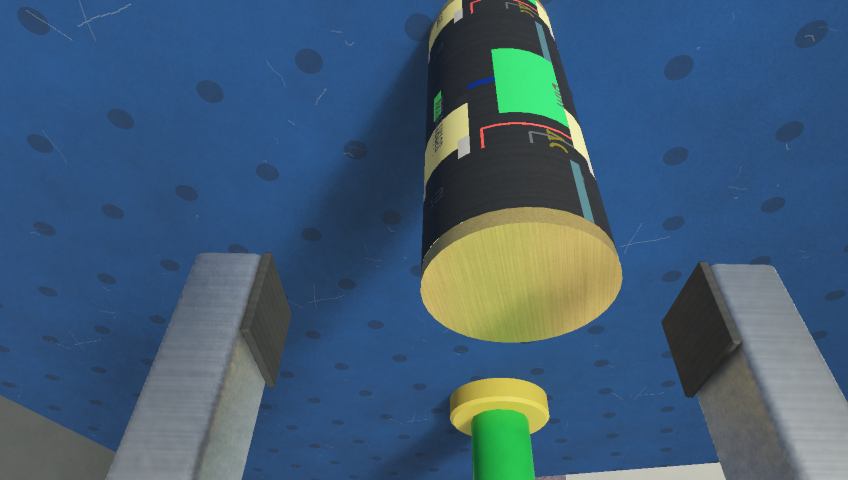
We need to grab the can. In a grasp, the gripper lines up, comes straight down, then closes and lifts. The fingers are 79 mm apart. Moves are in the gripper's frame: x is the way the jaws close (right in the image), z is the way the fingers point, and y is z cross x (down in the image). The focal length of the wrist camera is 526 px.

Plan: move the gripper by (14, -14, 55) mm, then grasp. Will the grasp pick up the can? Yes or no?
No
